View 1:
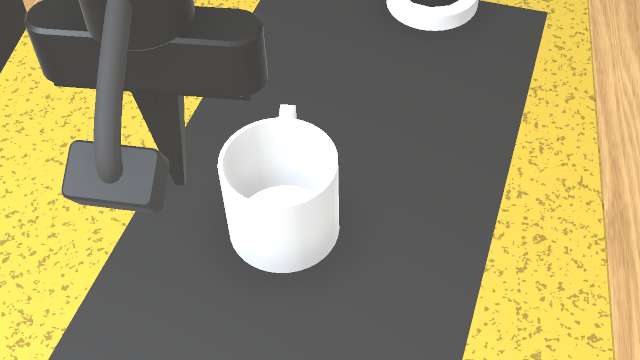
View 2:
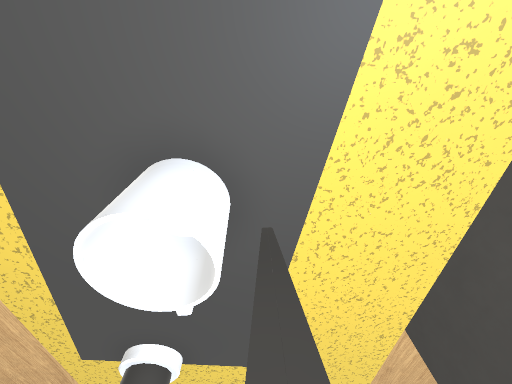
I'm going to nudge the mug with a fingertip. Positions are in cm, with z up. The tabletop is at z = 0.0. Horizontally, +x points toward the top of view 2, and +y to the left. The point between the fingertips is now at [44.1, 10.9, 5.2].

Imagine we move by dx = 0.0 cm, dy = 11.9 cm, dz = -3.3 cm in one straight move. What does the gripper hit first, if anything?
The mug

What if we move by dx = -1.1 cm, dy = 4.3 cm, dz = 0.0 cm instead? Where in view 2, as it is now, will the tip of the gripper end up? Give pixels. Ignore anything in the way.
[207, 242]

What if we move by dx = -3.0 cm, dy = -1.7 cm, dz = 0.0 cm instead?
[286, 259]
